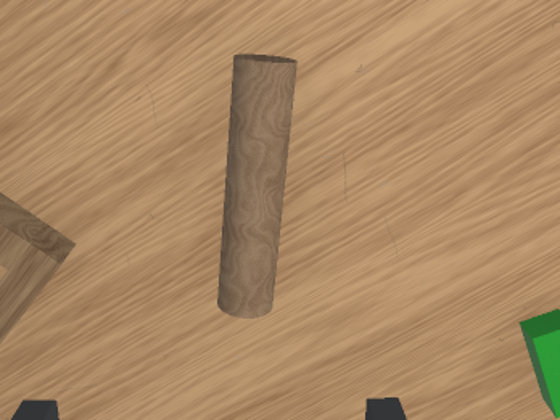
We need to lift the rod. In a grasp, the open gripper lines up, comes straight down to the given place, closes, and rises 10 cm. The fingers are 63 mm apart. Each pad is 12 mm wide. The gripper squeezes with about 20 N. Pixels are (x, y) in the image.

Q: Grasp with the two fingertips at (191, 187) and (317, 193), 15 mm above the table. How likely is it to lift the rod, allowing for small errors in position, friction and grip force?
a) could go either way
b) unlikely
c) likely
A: c
